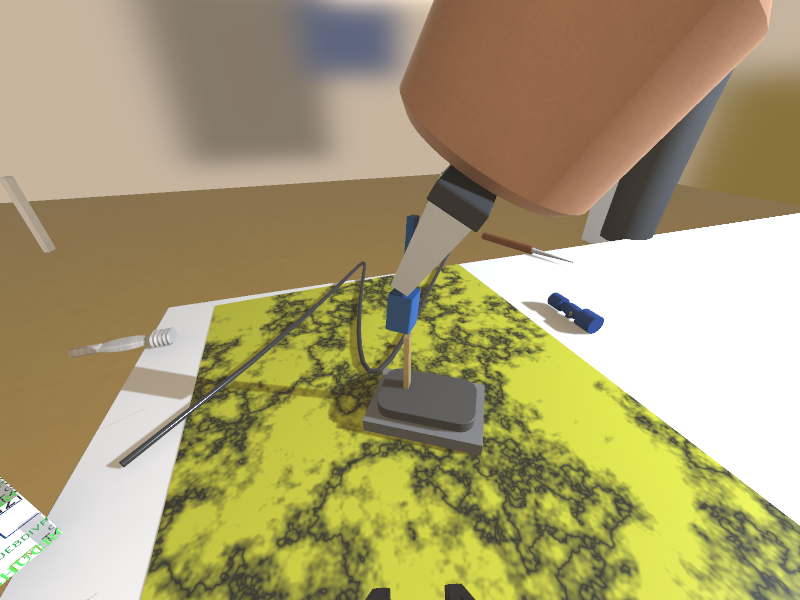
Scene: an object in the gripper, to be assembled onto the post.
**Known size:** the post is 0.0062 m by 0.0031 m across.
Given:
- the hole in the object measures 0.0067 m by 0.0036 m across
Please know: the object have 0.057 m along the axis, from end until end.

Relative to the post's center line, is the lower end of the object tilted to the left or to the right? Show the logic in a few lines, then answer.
Lower end at (401, 325)
50 mm back along its center line: (411, 231)
If it were straight, that would be at (400, 235)
The difference has a component of 11.2 px to the right
At about 2.17 px/mm, that's 11.2 / 2.17 = 5.2 mm
Its top leans asin(5.2 / 50) = 6° that way, so its lower end points to the left
=> left
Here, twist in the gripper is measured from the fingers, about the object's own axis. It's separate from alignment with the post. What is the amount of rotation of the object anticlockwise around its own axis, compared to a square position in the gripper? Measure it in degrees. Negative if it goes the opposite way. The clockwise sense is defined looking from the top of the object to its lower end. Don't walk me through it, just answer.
2
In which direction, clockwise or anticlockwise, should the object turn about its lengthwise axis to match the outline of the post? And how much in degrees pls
4° anticlockwise
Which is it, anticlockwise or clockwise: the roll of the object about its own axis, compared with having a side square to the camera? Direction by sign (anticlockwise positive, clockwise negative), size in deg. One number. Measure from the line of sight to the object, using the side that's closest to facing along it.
-15
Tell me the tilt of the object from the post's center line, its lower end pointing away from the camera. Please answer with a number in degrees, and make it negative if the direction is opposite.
-8
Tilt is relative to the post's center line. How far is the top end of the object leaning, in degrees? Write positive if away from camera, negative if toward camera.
+8°
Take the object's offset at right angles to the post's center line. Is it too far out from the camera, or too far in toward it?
Too far in toward the camera, 4.5 mm.
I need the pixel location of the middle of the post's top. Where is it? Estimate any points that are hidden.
(407, 335)
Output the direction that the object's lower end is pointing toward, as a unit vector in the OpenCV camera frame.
[-0.10, 0.92, 0.38]
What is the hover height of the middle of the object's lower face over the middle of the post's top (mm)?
9.5
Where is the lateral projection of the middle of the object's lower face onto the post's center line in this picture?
(407, 321)
